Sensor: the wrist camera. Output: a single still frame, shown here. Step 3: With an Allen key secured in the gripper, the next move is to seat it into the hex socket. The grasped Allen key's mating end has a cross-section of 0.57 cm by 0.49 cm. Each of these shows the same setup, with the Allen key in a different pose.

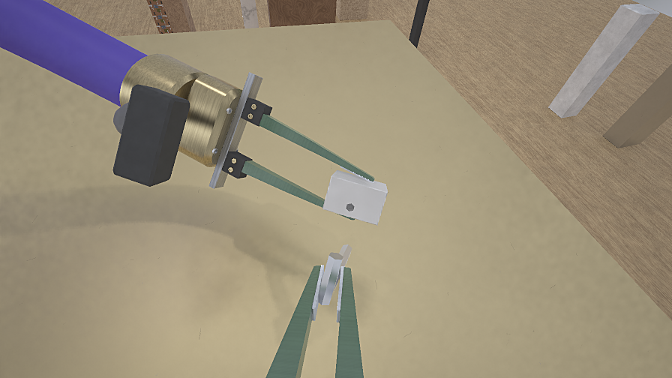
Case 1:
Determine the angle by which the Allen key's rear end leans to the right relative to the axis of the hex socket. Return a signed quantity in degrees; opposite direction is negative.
-5
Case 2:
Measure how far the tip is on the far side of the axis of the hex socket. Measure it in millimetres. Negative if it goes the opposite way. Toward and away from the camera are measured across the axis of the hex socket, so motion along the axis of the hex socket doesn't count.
7
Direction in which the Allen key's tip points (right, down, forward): [0.20, -0.17, 0.97]
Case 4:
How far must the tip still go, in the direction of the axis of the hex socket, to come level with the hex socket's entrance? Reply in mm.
Hard to tell when looking along the axis: roughly 38 to 60 mm. A side view would help.

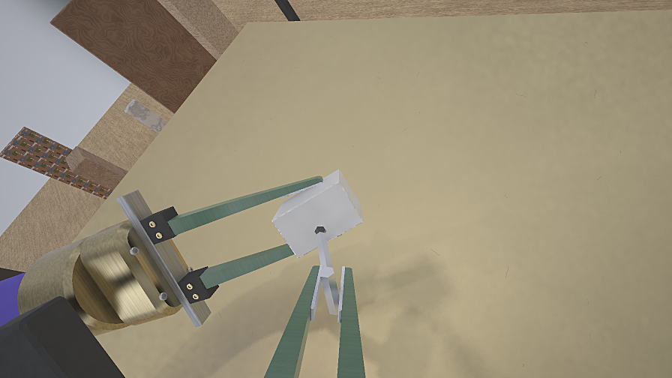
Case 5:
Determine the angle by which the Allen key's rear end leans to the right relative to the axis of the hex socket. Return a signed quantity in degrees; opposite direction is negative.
11
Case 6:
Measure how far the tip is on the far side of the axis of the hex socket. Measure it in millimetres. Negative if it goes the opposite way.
1
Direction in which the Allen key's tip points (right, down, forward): [-0.17, -0.41, 0.89]
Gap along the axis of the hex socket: 2 mm

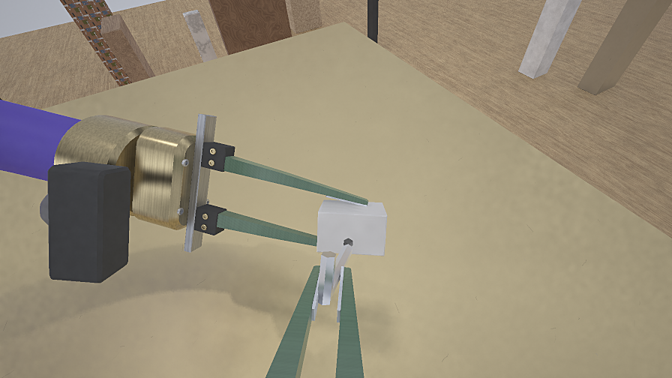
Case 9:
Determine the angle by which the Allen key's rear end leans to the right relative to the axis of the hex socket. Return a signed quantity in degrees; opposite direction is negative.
-9
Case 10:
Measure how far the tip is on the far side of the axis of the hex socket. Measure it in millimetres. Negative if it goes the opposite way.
-5
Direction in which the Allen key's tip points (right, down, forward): [0.22, -0.17, 0.96]
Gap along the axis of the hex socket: 23 mm

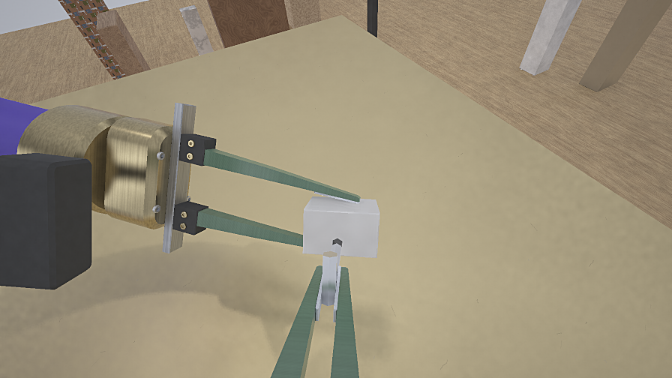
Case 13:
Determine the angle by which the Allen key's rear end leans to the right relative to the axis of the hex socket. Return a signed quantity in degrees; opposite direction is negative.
0
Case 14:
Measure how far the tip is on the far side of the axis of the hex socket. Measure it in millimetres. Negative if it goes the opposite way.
0
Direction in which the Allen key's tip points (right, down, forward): [0.05, -0.17, 0.98]
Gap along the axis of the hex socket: 6 mm

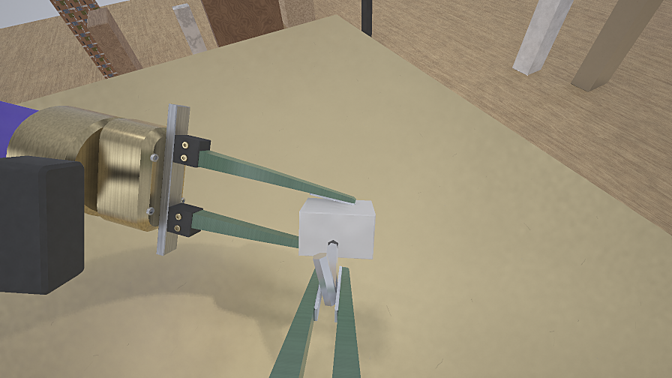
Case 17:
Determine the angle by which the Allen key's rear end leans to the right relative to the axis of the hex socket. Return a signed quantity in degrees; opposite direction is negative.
2
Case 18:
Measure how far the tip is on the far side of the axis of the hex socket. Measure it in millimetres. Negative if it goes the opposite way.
-1
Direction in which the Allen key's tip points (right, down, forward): [0.00, -0.18, 0.98]
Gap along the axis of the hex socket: 6 mm

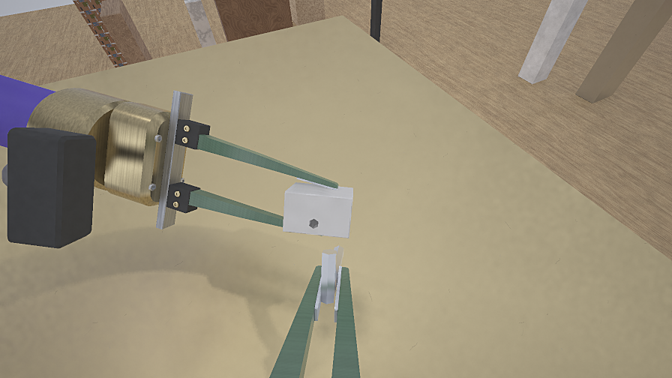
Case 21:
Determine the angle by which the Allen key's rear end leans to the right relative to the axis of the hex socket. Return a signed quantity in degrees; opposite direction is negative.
-3
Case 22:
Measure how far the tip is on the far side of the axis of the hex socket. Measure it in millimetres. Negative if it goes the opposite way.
1
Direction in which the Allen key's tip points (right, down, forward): [0.09, -0.13, 0.99]
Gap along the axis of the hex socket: 25 mm

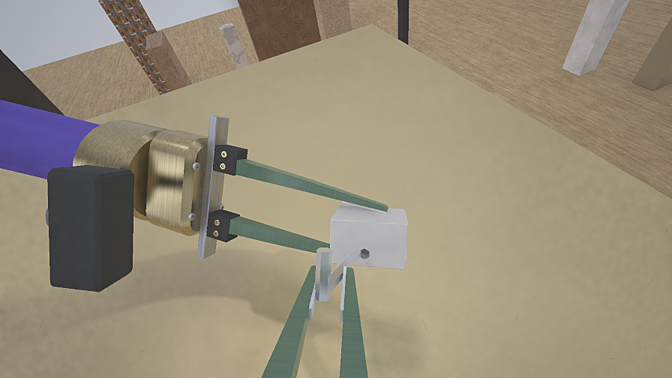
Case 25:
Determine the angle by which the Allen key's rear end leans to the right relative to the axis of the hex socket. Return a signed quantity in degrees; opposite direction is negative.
-11
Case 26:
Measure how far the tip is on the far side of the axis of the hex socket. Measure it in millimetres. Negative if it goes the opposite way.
-2
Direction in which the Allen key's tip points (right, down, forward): [0.33, -0.10, 0.94]
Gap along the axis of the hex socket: 5 mm
